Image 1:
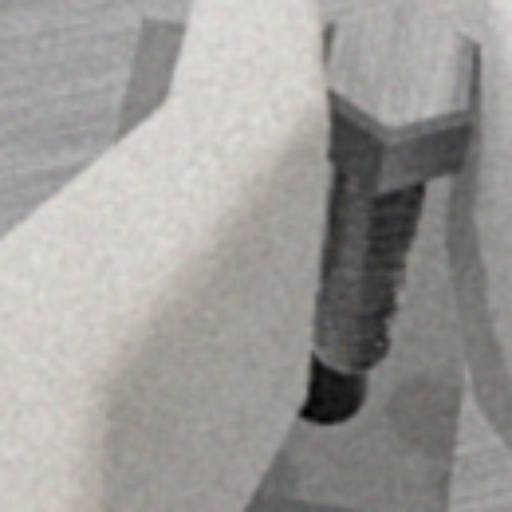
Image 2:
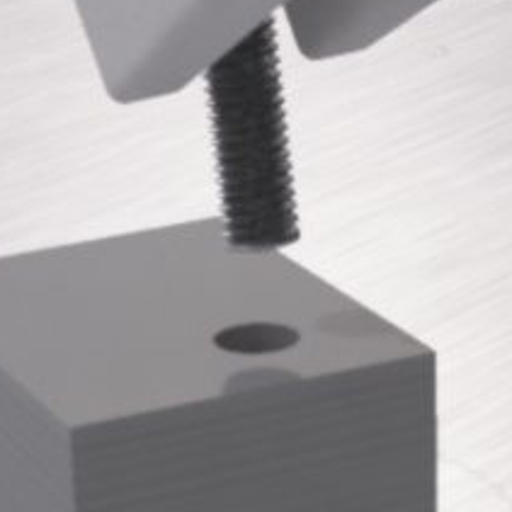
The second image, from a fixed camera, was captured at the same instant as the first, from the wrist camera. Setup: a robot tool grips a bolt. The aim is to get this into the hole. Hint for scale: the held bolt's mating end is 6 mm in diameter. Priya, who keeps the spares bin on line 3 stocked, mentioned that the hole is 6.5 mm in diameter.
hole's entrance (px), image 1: (324, 383)
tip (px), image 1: (350, 338)
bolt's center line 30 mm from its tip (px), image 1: (399, 70)
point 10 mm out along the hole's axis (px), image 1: (337, 329)
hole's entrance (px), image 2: (256, 338)
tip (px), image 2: (262, 243)
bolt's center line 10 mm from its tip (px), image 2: (246, 108)
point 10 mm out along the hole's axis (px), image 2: (252, 208)
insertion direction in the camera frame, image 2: [0.07, 0.91, 0.42]
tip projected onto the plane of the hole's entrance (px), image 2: (264, 331)
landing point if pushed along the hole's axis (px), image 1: (341, 374)

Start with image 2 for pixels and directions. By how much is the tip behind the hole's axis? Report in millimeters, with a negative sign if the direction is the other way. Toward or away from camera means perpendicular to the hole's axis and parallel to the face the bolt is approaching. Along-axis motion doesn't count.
1.3

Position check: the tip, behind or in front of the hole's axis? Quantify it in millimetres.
behind, 1.3 mm

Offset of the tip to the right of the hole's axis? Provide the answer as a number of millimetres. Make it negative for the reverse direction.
0.6

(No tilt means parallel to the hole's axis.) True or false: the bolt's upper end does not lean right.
true

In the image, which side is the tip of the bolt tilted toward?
Right

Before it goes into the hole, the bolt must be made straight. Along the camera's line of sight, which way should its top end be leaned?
Toward the camera
